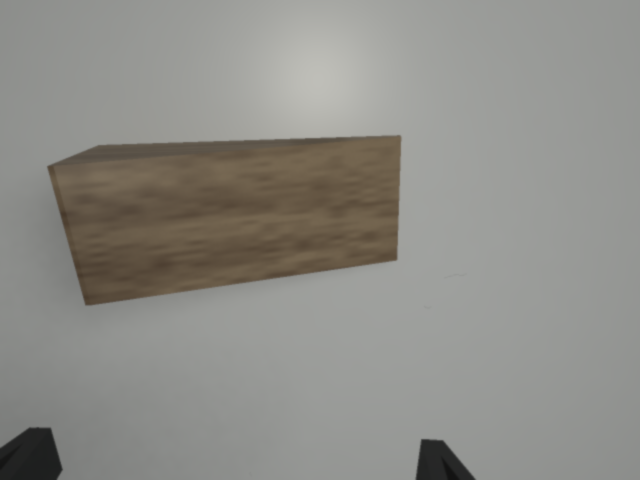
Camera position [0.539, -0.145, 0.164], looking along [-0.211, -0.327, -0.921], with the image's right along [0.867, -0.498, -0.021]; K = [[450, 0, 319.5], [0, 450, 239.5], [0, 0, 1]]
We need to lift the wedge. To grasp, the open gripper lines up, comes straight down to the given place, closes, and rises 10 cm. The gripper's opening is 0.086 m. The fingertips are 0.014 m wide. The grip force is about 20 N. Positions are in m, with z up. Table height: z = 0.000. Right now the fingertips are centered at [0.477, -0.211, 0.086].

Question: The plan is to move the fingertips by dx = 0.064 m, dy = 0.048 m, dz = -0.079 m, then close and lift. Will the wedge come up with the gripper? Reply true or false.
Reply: false

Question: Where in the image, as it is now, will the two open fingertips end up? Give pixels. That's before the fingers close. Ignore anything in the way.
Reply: [231, 97] and [488, 103]

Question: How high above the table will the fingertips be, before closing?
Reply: 0.007 m

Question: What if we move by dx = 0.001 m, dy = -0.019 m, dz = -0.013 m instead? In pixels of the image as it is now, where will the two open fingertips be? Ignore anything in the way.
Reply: [134, 455] and [444, 465]

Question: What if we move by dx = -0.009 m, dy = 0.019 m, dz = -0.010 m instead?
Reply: [0, 378] and [344, 388]

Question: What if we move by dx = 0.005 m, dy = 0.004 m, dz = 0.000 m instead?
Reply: [59, 431] and [429, 443]

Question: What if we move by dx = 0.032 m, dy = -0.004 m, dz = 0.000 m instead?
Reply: [173, 409] and [555, 420]

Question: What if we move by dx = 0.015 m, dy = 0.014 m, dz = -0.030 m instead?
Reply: [120, 312] and [424, 321]
